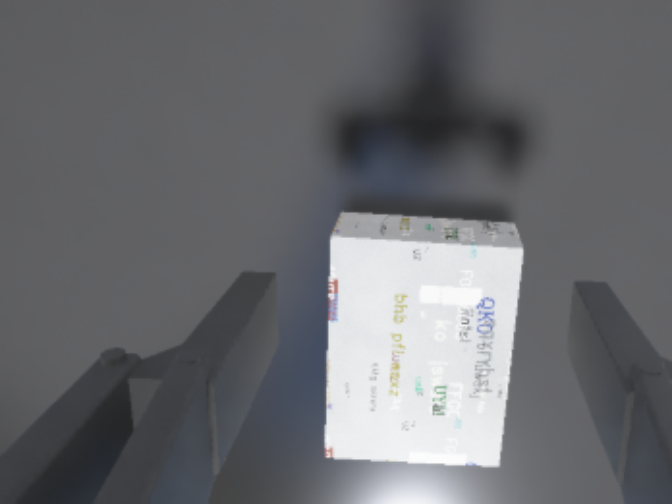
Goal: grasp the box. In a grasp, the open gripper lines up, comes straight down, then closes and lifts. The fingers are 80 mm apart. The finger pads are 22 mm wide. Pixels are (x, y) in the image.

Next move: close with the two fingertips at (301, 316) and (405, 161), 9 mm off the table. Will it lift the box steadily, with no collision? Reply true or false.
false
